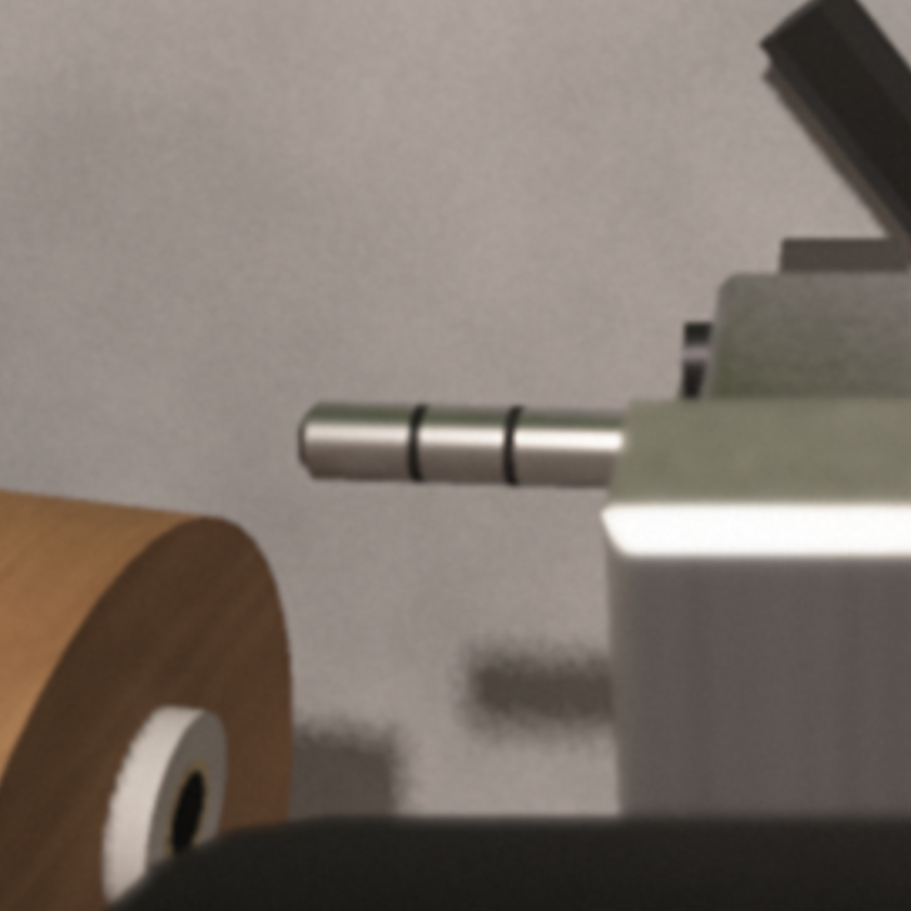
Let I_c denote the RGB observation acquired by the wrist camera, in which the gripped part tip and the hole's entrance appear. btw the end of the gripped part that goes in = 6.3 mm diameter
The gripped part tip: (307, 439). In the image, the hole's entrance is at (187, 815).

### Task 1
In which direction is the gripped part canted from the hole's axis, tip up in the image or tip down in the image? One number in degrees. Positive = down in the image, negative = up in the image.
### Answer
5
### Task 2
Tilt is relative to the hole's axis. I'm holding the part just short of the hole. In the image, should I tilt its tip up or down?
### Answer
Up
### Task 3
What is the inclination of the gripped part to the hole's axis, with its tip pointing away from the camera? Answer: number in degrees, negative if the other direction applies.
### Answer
2
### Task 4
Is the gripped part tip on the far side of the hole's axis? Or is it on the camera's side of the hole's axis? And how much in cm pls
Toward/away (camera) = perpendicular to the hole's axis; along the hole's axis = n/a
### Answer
far side, 0.11 cm
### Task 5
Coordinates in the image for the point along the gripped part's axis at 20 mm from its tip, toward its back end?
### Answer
(555, 447)
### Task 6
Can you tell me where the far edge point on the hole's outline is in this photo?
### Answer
(202, 812)
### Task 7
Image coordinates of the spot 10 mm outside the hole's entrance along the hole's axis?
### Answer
(316, 832)
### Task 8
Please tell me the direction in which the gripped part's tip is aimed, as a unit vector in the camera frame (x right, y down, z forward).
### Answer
[-1.00, -0.02, 0.07]
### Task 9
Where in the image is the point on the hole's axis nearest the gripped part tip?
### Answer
(230, 820)
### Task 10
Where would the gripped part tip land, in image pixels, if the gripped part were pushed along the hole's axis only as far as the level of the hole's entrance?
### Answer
(266, 434)
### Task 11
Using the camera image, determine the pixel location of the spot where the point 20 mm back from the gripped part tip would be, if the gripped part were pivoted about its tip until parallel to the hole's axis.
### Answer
(555, 470)
